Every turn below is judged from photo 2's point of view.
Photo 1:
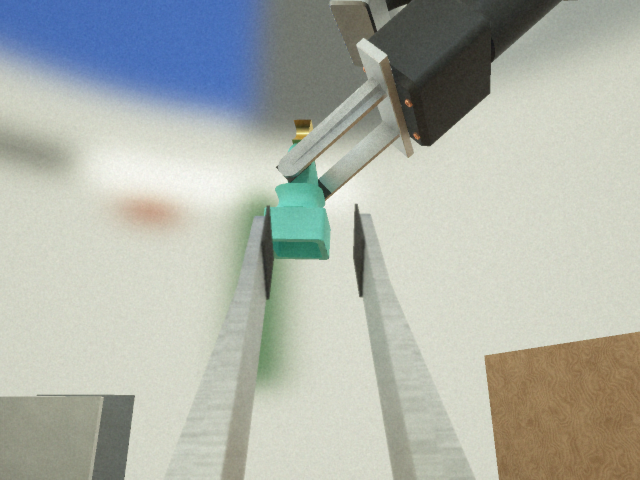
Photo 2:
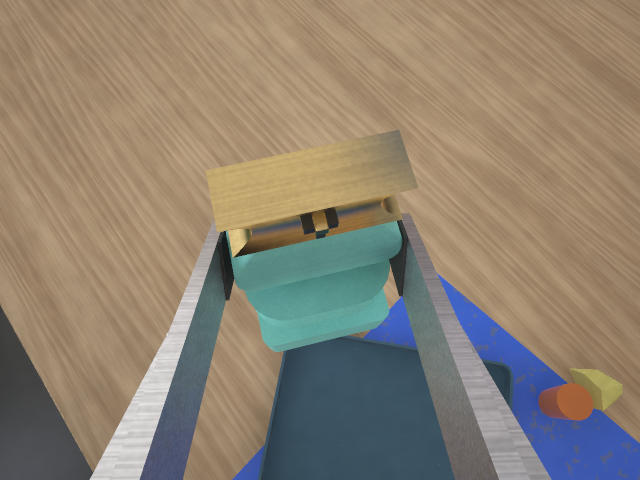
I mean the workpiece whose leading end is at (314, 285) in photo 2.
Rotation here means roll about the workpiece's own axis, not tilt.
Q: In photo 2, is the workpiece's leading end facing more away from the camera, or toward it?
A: Away

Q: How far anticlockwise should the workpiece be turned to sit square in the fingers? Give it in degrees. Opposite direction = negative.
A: -12
